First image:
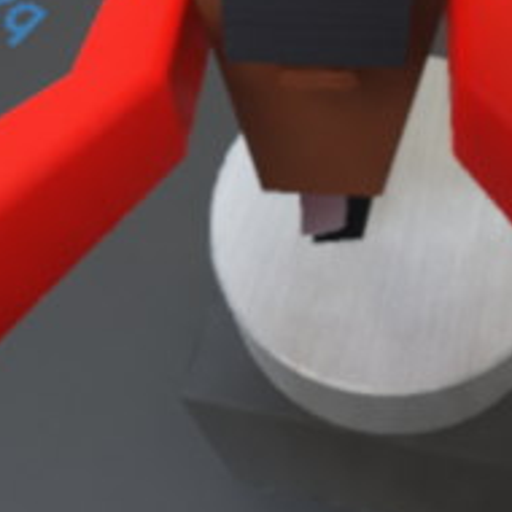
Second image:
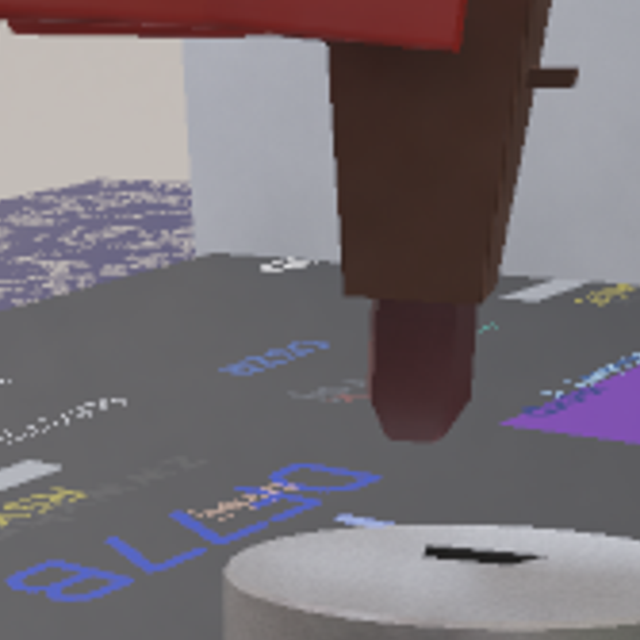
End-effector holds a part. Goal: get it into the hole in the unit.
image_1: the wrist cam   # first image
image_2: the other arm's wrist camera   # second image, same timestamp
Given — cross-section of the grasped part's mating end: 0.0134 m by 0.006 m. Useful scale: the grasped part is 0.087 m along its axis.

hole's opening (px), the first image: (347,203)
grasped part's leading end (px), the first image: (325,212)
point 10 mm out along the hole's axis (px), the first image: (342,173)
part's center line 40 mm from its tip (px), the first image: (326,34)
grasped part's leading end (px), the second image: (411,438)
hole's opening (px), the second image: (476,555)
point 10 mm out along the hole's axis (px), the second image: (479,477)
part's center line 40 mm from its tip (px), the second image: (432,117)
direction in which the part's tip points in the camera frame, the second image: [-0.01, 0.96, 0.30]
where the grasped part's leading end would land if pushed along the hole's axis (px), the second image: (408,549)
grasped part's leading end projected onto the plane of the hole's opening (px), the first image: (333,254)
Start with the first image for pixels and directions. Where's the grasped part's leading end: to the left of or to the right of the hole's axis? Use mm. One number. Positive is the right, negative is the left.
-3.6
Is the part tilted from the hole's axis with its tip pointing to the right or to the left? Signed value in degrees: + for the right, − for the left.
-6
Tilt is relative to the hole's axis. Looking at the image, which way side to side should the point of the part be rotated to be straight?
Right
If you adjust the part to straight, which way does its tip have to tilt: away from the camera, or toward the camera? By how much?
Away from the camera, 2 degrees
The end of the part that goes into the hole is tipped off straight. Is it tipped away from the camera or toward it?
toward
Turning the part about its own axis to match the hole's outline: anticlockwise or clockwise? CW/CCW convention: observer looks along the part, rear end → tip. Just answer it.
clockwise
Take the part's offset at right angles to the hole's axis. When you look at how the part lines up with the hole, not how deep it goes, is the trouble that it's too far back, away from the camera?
No
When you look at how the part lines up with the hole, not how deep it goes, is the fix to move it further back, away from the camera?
Yes
